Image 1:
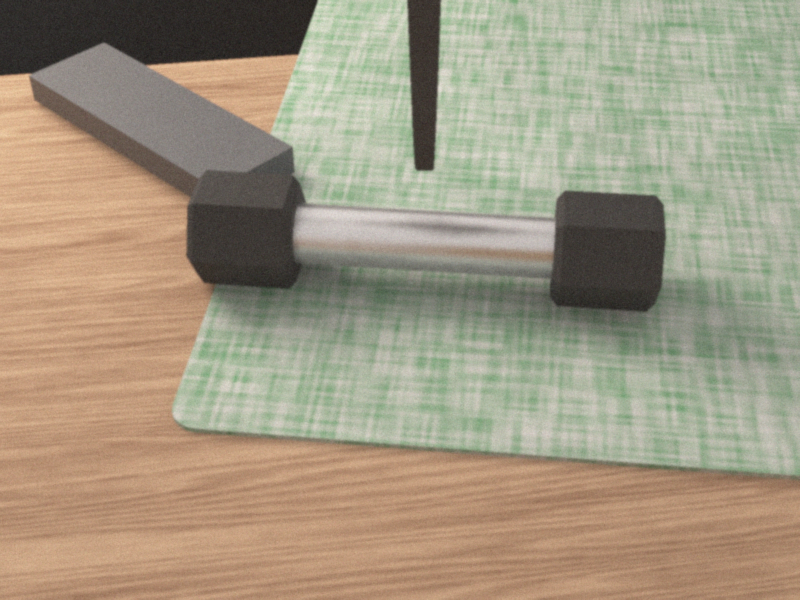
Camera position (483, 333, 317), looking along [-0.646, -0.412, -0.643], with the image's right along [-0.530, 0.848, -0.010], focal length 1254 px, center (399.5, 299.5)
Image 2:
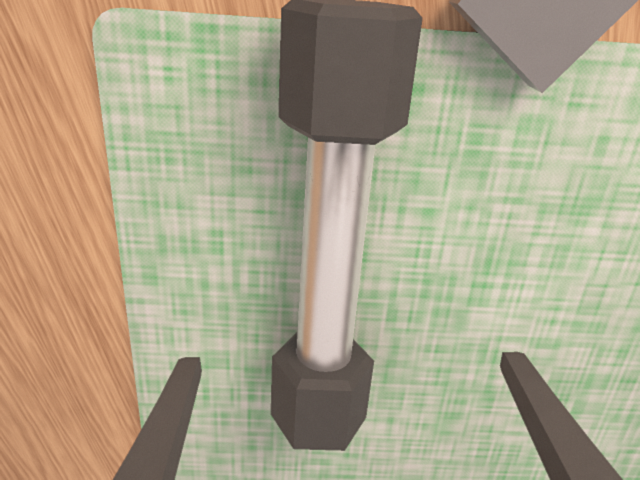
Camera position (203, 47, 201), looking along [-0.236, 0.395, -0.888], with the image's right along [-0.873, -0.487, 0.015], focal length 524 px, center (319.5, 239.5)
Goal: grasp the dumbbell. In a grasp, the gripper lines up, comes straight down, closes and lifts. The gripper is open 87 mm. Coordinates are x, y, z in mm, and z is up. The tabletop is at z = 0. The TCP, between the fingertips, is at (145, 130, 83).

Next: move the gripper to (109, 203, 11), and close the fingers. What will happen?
It swings in the fingers, since they grip too far from its center of mass.
